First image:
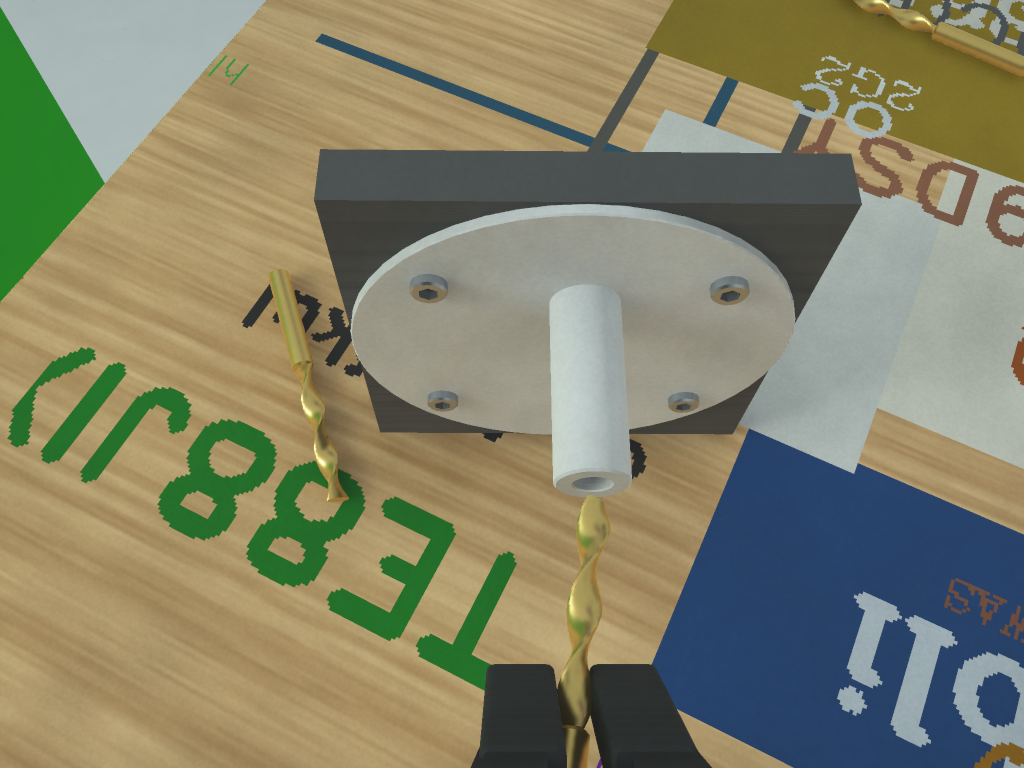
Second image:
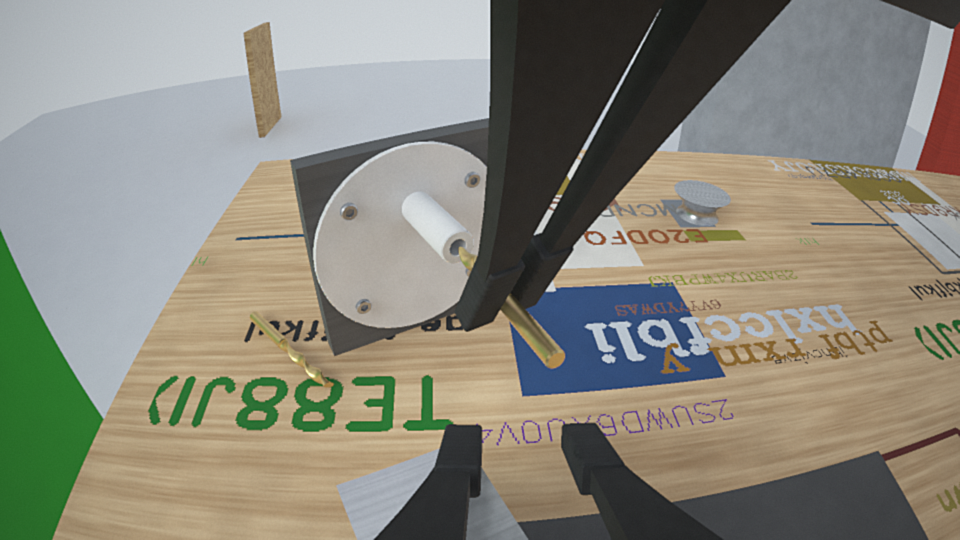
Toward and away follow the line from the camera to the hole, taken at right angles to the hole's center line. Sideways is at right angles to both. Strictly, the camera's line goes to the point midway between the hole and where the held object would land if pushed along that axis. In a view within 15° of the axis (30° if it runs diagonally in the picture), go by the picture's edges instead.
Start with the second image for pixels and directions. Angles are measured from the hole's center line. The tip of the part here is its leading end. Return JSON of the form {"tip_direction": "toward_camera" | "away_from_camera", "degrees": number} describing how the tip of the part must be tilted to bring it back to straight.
{"tip_direction": "toward_camera", "degrees": 11.2}
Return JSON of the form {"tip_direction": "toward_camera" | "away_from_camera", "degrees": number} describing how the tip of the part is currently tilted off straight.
{"tip_direction": "away_from_camera", "degrees": 11.2}
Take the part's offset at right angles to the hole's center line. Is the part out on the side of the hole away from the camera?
Yes
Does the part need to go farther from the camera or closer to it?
Closer to the camera, by 1 mm.
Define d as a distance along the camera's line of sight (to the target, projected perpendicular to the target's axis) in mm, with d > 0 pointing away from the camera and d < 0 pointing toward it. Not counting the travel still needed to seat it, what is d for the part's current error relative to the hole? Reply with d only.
1
